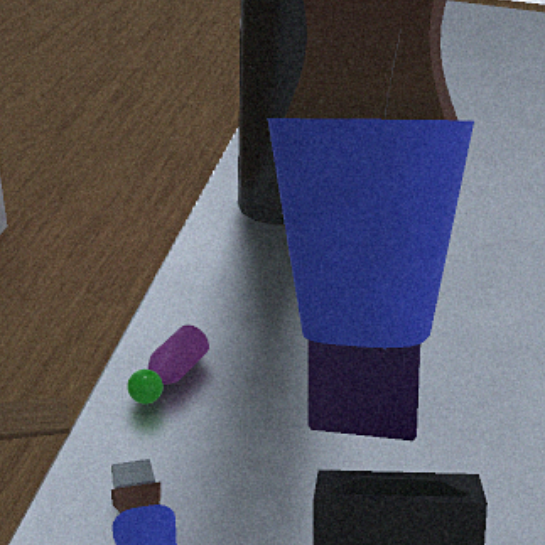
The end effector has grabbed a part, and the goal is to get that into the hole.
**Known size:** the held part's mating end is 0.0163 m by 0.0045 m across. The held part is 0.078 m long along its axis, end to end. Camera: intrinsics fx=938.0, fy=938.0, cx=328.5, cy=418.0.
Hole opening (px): (399, 485)
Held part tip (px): (364, 430)
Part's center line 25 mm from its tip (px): (368, 258)
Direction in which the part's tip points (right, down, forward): [-0.01, 0.95, 0.30]
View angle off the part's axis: 72°
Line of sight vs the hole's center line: 68°
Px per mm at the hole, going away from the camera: 2.8
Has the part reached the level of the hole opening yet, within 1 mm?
No
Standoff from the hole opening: 2.9 mm
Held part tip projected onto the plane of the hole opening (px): (364, 449)
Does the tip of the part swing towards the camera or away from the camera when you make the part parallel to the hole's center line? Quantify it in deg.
0°
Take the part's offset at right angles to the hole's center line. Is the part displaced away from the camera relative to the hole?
Yes
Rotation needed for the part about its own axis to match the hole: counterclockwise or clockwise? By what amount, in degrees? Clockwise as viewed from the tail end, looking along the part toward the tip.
15° counterclockwise
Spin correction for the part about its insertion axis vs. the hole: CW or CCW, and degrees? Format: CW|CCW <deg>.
CCW 15
